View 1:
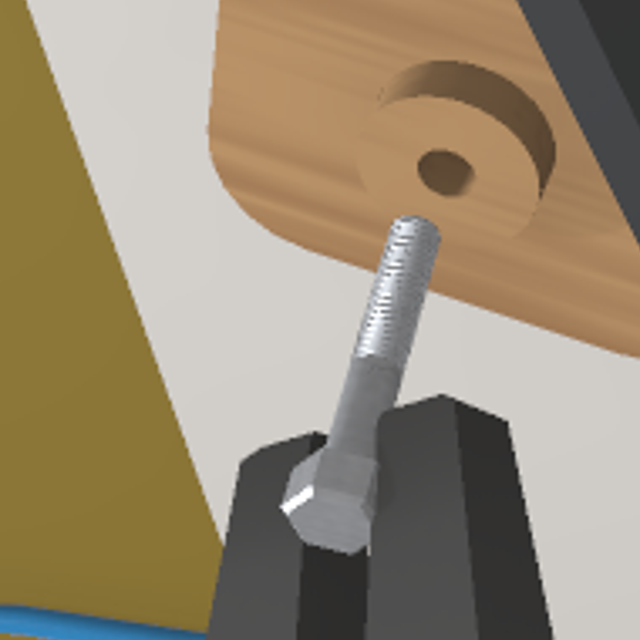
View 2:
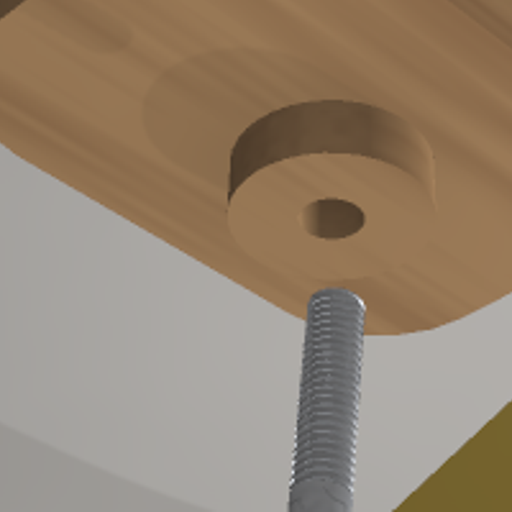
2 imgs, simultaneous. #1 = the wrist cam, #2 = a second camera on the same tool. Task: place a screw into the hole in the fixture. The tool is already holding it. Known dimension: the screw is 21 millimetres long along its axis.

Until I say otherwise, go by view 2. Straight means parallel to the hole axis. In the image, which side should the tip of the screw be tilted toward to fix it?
Left
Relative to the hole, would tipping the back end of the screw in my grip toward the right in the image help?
Yes
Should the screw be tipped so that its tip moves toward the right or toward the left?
Its tip should move toward the left.
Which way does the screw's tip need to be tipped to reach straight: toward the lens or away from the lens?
Toward the lens, by 6°.
